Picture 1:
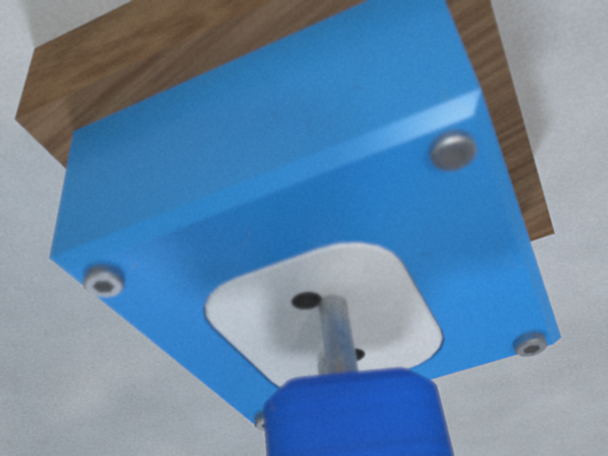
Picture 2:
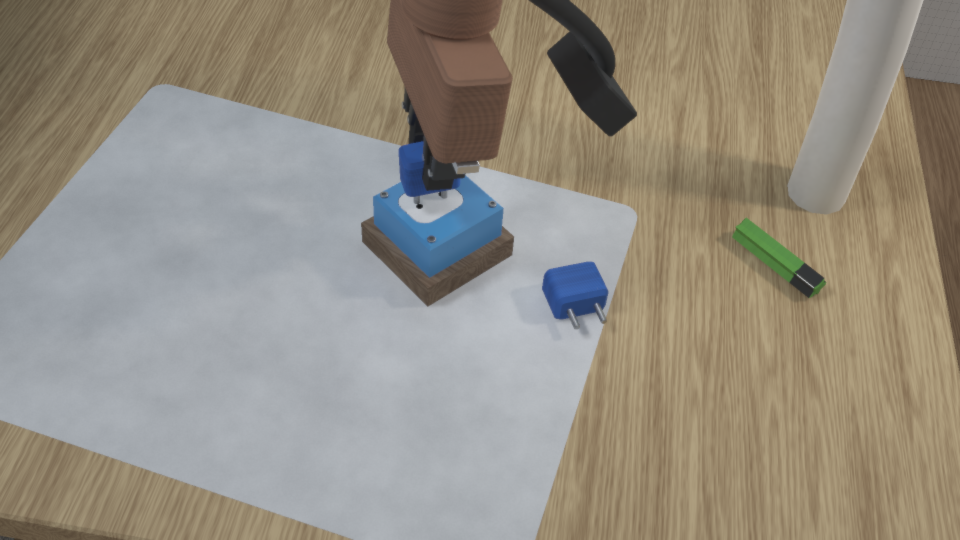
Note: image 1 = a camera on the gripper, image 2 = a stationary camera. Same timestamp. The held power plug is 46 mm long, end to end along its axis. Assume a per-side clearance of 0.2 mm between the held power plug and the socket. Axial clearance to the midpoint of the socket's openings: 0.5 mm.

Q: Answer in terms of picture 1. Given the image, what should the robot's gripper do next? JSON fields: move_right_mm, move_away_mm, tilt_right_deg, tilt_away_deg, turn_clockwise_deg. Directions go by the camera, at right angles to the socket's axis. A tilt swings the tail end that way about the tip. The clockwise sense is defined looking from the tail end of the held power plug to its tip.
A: {"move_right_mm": 0.0, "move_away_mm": -0.1, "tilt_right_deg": -1, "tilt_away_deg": -2, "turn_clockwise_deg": -24}
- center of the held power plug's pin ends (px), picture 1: (330, 333)
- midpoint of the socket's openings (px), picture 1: (330, 329)
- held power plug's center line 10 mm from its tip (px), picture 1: (338, 389)
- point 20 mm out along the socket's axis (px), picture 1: (345, 446)
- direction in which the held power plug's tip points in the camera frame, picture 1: [-0.11, -0.77, 0.63]
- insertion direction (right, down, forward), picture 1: [-0.09, -0.75, 0.66]
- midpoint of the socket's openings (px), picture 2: (430, 200)
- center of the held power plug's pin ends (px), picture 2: (430, 199)
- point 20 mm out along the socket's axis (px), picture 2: (431, 178)
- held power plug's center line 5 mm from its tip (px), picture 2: (430, 194)
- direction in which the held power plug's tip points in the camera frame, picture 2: [-0.02, 0.63, 0.77]
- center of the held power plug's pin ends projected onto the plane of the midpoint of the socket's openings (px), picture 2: (430, 200)
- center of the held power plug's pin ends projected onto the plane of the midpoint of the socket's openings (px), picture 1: (330, 330)
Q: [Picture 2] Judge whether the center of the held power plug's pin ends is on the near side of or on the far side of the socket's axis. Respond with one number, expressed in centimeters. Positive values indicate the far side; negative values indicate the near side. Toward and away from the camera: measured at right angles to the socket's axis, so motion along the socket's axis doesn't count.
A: 0.00
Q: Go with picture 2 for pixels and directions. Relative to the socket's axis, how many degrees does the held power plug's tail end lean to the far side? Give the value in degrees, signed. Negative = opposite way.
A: -1
